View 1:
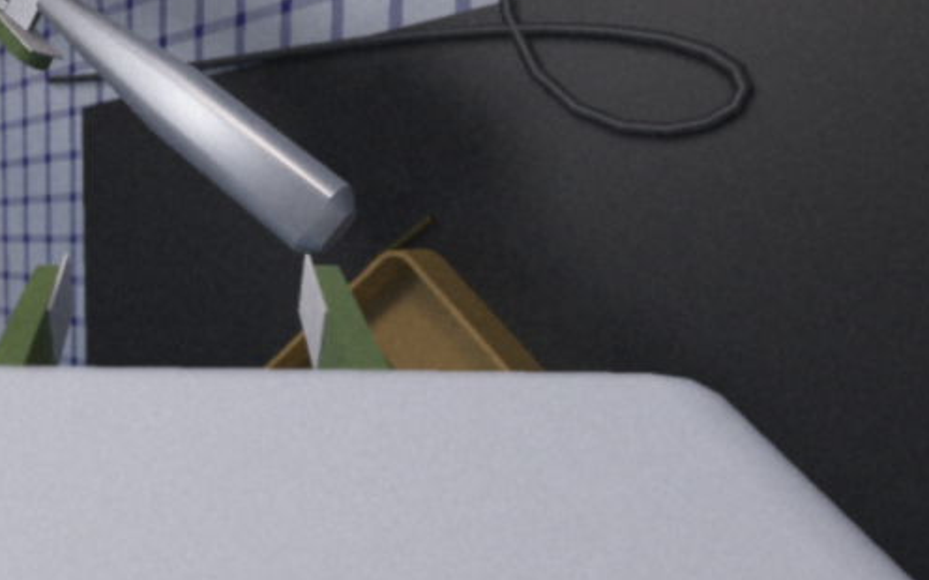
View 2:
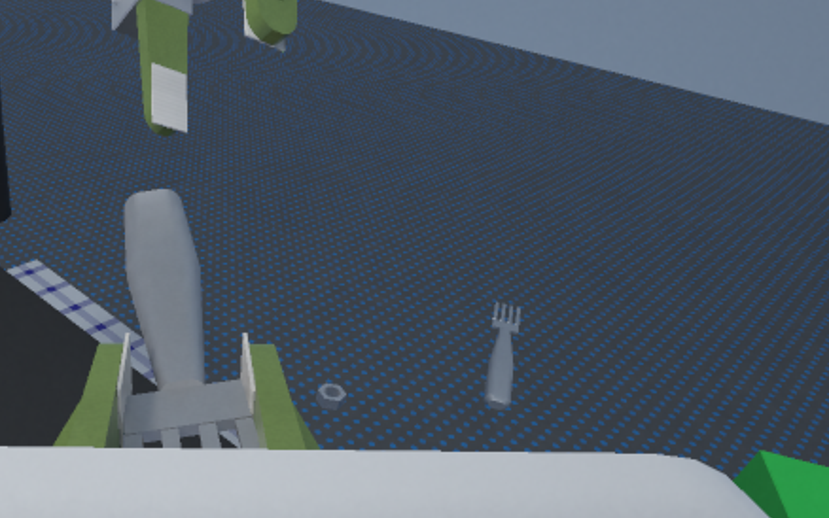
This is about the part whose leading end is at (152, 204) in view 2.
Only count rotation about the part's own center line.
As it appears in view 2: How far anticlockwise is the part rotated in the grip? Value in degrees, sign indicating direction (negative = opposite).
+7.1
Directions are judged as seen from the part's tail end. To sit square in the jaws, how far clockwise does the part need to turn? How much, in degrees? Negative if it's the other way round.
+7.1
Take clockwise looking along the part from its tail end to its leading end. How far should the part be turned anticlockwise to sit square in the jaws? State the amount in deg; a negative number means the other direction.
-7.1
